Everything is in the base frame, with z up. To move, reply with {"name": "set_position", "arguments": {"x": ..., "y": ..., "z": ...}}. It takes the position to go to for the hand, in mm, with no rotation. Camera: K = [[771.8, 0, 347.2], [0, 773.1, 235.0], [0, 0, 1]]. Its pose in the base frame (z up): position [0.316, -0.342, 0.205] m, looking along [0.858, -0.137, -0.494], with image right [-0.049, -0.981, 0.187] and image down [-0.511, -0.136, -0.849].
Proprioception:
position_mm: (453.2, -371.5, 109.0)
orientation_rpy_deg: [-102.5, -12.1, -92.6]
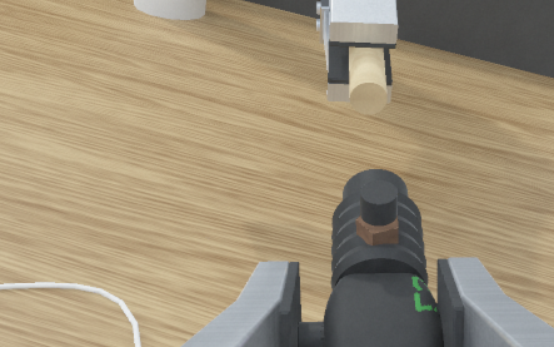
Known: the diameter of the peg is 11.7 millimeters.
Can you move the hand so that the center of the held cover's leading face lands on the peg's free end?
{"name": "set_position", "arguments": {"x": 507.9, "y": -372.8, "z": 113.9}}
